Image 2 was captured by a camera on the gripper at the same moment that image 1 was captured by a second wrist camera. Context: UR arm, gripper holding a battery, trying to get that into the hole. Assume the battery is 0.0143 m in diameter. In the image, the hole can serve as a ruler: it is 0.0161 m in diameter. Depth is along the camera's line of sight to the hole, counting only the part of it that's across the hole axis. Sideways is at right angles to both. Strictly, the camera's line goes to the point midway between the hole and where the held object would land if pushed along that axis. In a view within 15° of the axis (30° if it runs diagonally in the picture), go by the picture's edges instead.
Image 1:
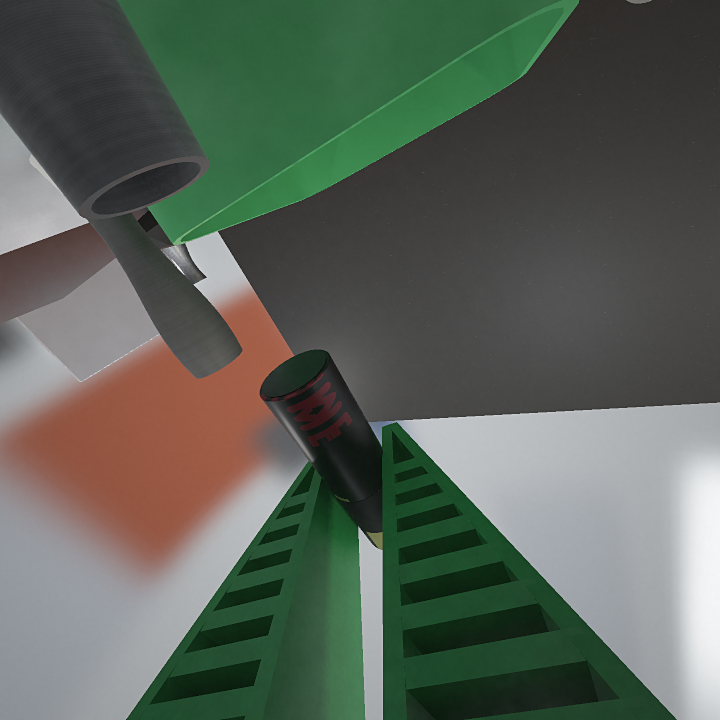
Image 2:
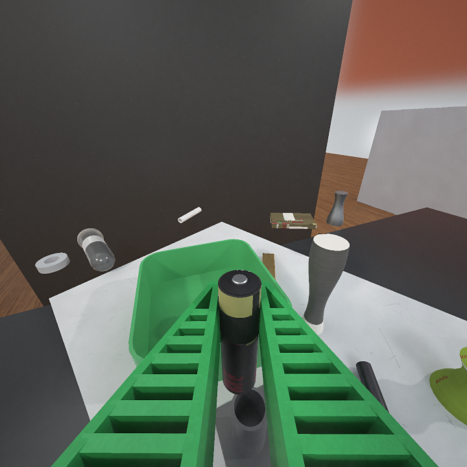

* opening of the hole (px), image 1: (149, 189)
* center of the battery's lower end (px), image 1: (293, 371)
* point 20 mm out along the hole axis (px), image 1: (230, 309)
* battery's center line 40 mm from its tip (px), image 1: (377, 499)
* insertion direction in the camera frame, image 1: [-0.42, -0.81, -0.42]
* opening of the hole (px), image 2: (249, 406)
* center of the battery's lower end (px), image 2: (239, 376)
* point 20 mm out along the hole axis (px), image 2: (250, 386)
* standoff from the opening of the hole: 34.1 mm
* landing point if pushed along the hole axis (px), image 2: (239, 413)
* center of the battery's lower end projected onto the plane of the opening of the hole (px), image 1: (166, 171)

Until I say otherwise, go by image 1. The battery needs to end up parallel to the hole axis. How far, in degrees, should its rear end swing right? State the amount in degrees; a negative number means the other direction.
-1

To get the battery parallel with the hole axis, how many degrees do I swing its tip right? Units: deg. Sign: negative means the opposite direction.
1

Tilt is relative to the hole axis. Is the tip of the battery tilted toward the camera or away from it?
toward

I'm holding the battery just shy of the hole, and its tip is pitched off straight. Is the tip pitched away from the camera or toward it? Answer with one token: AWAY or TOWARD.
TOWARD

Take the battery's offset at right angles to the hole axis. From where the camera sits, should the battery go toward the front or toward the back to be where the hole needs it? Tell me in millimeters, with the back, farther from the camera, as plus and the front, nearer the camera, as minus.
+4.9 mm

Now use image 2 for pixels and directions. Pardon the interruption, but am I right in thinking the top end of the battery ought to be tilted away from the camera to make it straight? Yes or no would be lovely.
No

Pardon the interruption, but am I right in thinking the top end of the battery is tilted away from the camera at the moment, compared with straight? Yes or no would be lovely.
Yes
